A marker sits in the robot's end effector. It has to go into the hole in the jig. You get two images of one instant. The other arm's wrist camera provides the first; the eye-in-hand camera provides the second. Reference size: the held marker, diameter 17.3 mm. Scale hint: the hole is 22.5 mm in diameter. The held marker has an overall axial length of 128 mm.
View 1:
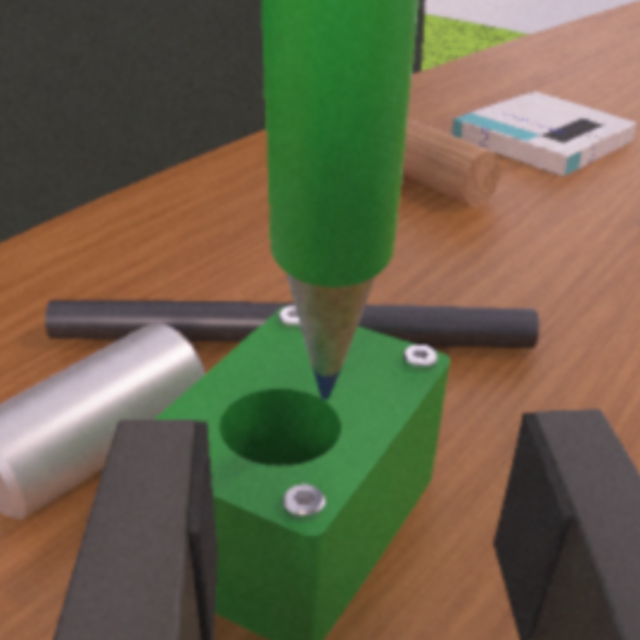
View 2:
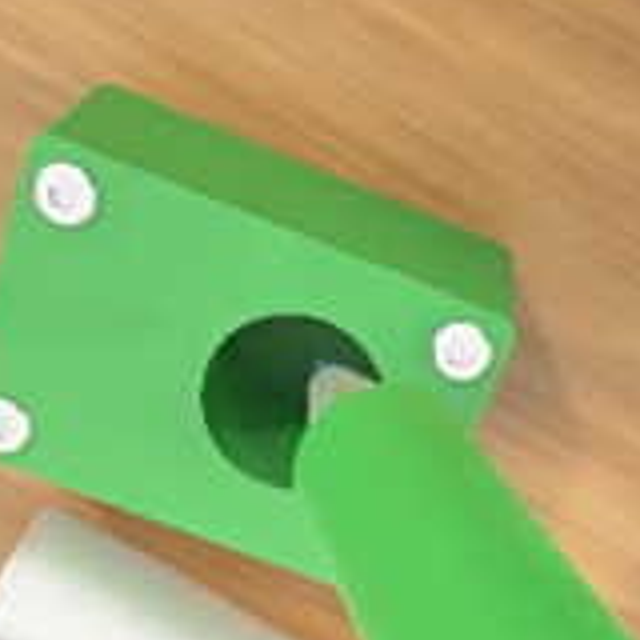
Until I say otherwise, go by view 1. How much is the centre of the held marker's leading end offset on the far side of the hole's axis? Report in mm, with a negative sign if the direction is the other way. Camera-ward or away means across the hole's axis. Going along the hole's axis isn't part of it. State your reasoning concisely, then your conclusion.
View 1: leading end at [325, 396], hole at [280, 425]
View 2: leading end at [319, 366], hole at [293, 404]
Let g be the gap along the axis, d the offset away from view 1's camera, and s the offset to the right in view 1
s ≈ 7.8 mm
In view 1 it looks 5.0 mm out along the axis: 0.77 g + 0.63 d - 0.02 s = 5.0
In view 2 it looks 1.6 mm across the axis (right is positive): -0.9 d - 0.43 s = 1.6
Solving: g = 11.2 mm, d = -5.5 mm
So: -5.5
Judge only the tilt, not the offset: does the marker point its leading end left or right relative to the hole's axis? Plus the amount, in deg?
0°
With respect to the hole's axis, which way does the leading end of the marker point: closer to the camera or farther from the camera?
Farther
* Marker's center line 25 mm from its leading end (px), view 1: [330, 292]
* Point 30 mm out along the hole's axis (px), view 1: [280, 282]
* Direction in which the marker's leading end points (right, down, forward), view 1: [0.03, 0.64, 0.77]
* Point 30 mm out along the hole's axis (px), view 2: [263, 500]
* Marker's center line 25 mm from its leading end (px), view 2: [363, 438]
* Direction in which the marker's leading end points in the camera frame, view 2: [-0.26, -0.44, 0.86]
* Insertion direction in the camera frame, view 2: [0.00, -0.47, 0.88]
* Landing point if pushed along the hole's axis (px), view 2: [328, 336]
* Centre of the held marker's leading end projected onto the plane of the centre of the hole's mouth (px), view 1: [322, 445]
